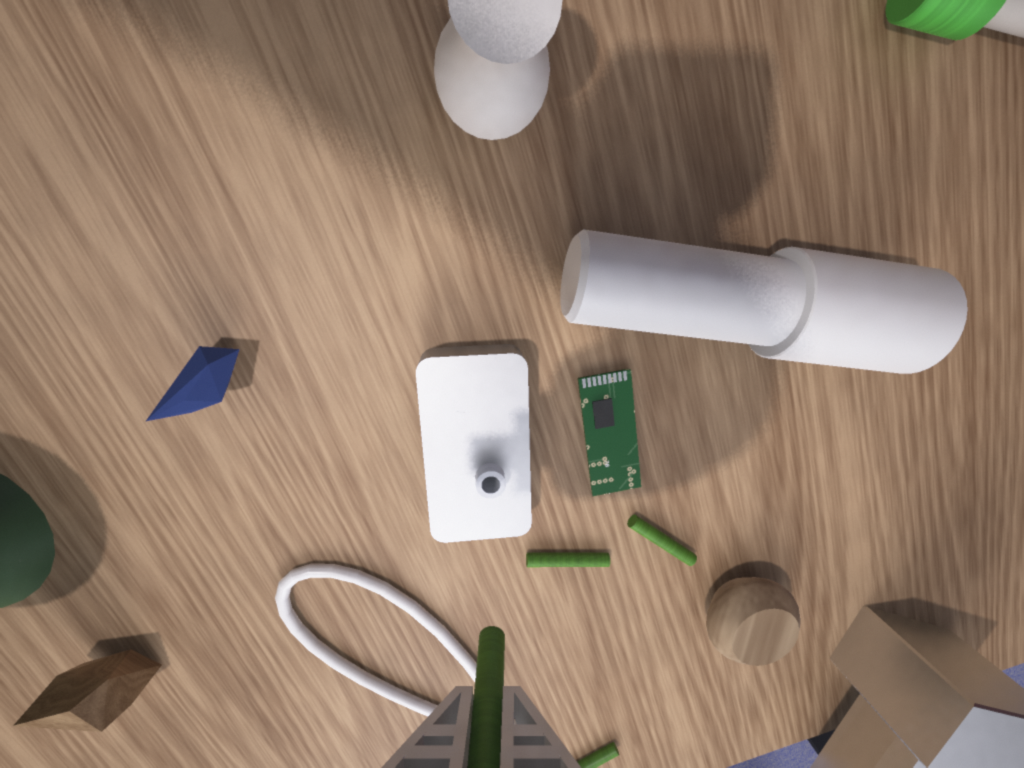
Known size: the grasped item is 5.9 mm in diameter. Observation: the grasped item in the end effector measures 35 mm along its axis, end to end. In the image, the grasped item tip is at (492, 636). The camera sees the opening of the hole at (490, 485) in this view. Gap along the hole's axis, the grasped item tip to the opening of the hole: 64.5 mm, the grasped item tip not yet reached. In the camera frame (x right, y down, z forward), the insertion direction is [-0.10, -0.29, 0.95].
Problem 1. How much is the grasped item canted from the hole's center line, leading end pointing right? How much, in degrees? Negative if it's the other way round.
6
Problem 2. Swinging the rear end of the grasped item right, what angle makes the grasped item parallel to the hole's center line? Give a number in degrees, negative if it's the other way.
6
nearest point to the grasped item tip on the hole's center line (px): (506, 619)
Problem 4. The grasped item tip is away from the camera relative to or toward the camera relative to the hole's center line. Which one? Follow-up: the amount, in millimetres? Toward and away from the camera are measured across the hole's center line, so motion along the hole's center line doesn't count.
4.1 mm away
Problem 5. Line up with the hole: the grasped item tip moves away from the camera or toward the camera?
toward
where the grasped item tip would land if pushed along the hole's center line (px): (481, 496)
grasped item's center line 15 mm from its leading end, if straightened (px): (496, 694)
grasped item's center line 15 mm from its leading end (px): (488, 695)
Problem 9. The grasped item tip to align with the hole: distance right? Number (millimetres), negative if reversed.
3.6
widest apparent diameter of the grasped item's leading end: 26 px
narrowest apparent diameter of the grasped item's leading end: 21 px
